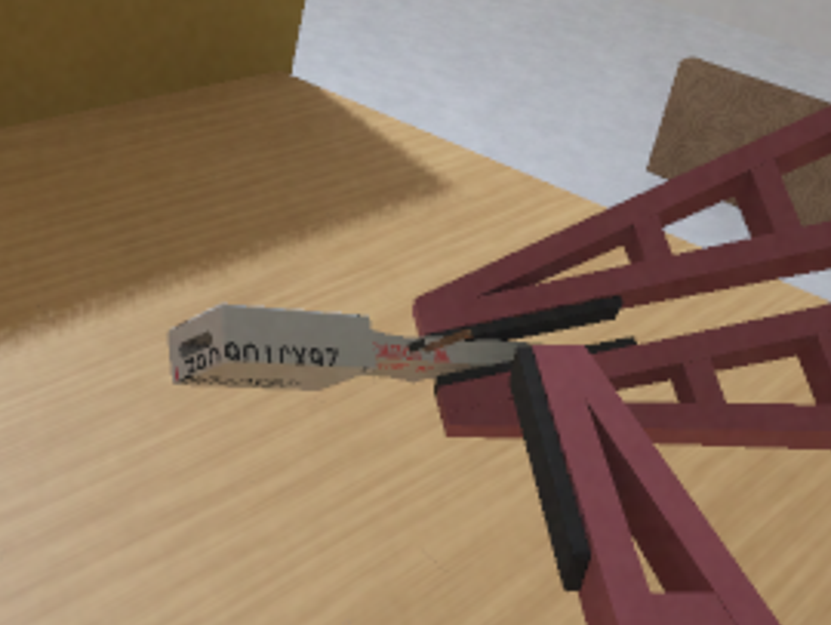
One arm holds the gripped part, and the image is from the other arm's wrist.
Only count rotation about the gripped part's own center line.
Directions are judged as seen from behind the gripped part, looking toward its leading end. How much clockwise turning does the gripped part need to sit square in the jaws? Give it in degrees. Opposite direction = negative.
8
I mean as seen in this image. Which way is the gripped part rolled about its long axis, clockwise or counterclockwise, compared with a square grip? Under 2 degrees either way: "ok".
clockwise
